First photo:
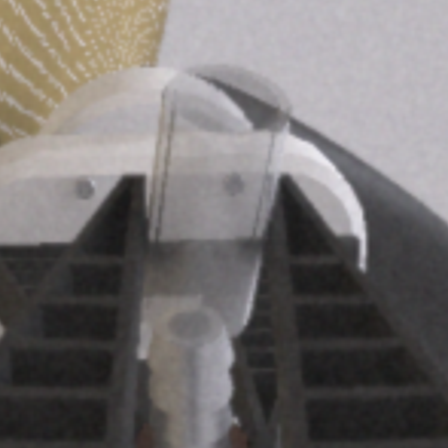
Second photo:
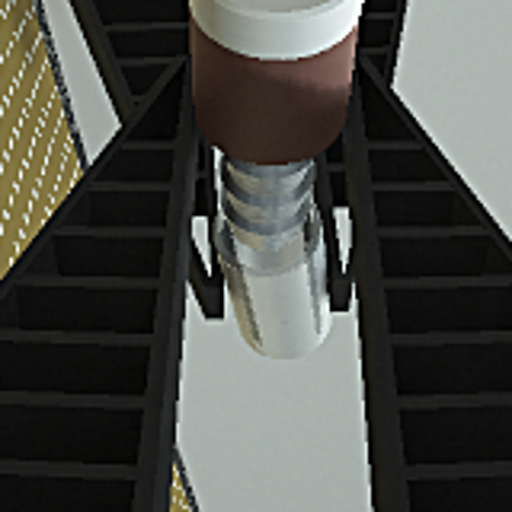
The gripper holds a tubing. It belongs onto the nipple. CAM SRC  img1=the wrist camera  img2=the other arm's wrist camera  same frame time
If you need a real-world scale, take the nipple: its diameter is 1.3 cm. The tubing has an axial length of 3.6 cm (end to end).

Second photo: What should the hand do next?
Tilt the tubing's back end 6.1° left and 8.0° to the near side, pivoting on its leading end. Move the tubing 2 mm to the near side. Then push it straight on.
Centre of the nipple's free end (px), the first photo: (189, 324)
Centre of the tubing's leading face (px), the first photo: (193, 305)
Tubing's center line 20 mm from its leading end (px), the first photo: (210, 201)
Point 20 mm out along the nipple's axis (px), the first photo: (188, 213)
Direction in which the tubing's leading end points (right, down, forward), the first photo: [-0.12, 0.81, 0.57]
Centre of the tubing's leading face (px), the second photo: (266, 228)
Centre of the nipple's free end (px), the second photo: (264, 220)
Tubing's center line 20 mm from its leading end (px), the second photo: (277, 280)
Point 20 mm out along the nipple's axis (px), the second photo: (261, 290)
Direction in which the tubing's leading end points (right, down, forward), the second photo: [-0.08, -0.62, -0.78]
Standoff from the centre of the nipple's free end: 6 mm
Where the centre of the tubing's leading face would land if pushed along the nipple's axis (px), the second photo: (267, 207)
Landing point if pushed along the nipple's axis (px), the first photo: (193, 334)
